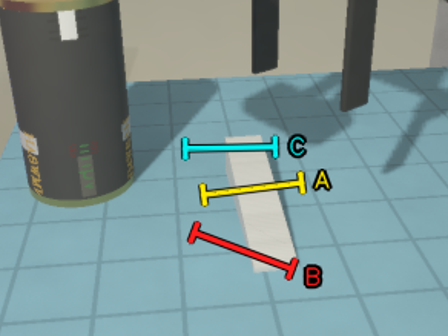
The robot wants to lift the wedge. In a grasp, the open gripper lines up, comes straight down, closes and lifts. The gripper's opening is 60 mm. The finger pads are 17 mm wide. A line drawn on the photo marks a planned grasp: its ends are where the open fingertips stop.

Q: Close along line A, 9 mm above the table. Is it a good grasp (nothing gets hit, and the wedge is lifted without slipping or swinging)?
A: Yes.
